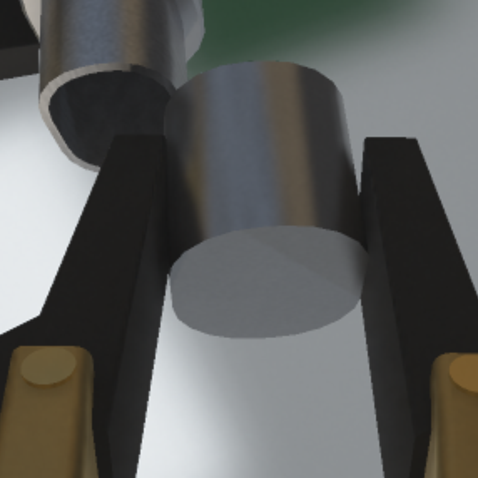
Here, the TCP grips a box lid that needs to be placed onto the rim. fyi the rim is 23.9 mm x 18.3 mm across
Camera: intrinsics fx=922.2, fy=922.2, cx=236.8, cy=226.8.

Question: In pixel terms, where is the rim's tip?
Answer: (118, 123)

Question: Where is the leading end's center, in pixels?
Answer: (253, 132)

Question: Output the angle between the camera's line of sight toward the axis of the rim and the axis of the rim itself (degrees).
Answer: 52°

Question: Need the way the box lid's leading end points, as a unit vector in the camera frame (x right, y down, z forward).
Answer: [-0.07, -0.85, 0.51]

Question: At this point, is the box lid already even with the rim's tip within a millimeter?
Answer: yes

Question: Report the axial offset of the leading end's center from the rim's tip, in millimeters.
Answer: 0.4 mm

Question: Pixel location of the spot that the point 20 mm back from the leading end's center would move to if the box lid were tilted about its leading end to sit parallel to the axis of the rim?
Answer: (269, 258)

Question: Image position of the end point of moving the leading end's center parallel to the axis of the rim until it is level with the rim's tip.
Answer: (252, 129)

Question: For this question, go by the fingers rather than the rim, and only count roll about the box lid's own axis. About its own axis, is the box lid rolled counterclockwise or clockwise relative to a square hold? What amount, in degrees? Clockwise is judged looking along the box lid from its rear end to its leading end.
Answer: clockwise, 1°

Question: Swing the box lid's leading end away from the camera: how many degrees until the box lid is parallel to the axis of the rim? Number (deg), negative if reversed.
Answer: 0

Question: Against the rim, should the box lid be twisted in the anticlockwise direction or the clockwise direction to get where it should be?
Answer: anticlockwise

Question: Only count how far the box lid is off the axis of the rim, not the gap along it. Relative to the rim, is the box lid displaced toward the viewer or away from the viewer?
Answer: Away from the viewer

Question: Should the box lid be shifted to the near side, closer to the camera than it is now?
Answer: Yes

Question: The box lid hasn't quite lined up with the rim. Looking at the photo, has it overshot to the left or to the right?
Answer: It has overshot to the right.

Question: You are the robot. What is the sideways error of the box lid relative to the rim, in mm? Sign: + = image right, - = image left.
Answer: +18.1 mm

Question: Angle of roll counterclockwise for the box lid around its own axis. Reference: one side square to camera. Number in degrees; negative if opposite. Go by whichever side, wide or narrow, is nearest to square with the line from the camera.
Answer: -5
